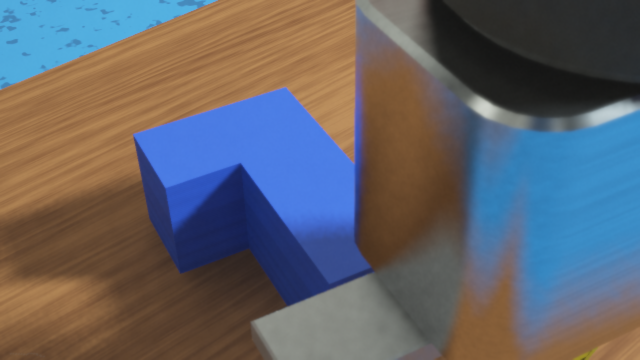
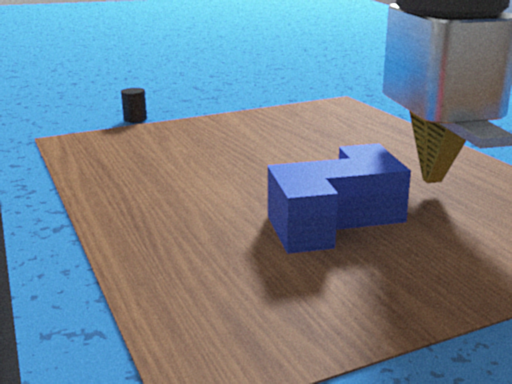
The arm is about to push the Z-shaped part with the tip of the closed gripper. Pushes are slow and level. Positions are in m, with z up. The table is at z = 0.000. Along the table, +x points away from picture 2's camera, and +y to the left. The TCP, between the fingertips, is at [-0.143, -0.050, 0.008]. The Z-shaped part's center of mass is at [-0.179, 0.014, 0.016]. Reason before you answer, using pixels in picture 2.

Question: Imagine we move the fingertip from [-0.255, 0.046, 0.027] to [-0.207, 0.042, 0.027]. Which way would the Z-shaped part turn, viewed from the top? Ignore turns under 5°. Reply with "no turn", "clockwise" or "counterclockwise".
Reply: Center of mass: [337, 193]
Path: [287, 239] to [290, 196]
Looking along the push, its line passes 0.026 m left of the center of mass.
Pushing on the left turns it clockwise.
Answer: clockwise
